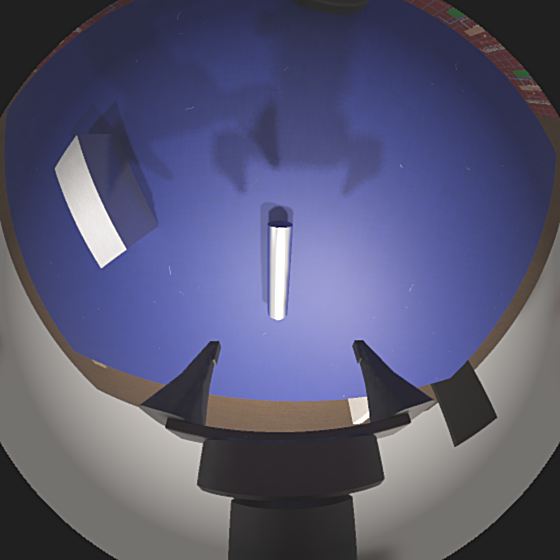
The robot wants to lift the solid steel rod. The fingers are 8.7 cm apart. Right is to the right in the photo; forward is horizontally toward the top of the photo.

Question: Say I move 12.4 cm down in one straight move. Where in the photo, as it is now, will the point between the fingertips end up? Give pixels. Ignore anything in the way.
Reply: (284, 257)

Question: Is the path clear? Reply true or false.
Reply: false
